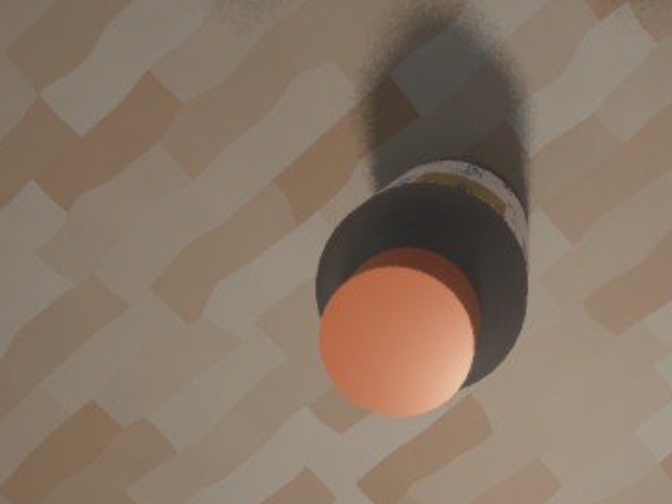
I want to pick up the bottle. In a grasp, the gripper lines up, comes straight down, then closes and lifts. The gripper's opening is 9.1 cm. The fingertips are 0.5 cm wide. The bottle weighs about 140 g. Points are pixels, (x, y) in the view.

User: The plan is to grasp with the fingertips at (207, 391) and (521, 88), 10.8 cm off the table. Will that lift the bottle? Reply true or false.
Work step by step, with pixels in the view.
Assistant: Way in: clear.
The fingers overlap it by 0.2 cm from their tips.
They only catch its edge, so the first finger pushes it aside.
Answer: false
